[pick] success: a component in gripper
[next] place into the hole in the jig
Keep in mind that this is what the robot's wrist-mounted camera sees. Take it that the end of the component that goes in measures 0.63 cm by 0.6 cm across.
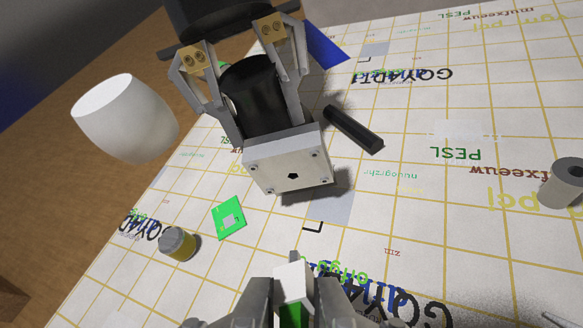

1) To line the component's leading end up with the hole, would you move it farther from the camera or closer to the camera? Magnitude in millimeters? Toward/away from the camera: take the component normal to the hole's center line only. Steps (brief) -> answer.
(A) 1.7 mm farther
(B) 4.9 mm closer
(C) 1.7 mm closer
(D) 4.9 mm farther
Tip at [294, 253], hole at [293, 176]
Gap along the axis ≈ 51.2 mm
Pushed straight in, it lands at [292, 174]
Its miss has a component of 1.6 px closer to the camera
Scale that way ≈ 0.93 px/mm
Offset = 1.6 / 0.93 = 1.7 mm
Answer: A

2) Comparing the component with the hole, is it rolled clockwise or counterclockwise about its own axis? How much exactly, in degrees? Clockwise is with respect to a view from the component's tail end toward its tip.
Can't tell exactly from this view: probably between 19 deg clockwise and 19 deg counterclockwise. A closer look or another angle would help.

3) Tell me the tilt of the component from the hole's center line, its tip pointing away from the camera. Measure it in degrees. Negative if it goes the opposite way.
22

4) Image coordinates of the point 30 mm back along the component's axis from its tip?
[294, 311]

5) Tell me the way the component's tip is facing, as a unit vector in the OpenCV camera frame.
[0.00, -0.48, 0.88]
